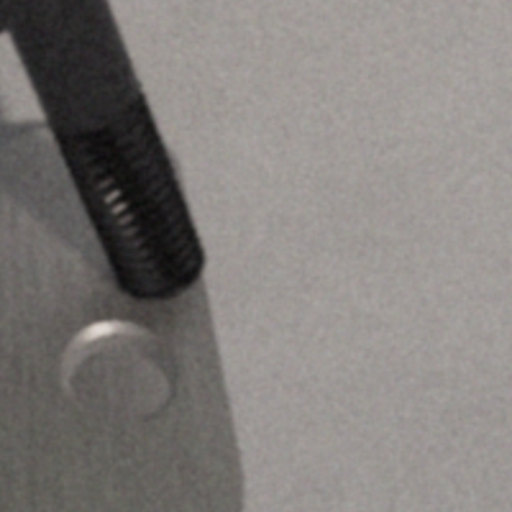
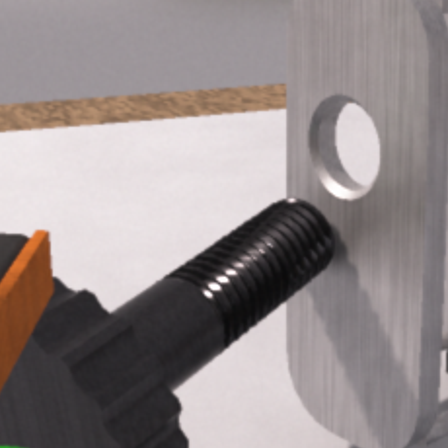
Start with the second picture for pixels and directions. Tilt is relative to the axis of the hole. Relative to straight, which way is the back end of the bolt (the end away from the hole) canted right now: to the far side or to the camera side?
Camera side
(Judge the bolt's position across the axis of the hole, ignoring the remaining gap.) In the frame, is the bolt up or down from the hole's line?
It's down from the line in the frame.
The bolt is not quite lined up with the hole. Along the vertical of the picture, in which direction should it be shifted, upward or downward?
Upward
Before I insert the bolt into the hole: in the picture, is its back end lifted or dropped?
Dropped
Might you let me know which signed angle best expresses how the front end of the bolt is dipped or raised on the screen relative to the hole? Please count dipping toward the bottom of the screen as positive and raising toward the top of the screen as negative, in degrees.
-13°
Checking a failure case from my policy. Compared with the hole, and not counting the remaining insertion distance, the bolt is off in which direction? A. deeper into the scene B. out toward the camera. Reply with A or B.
A
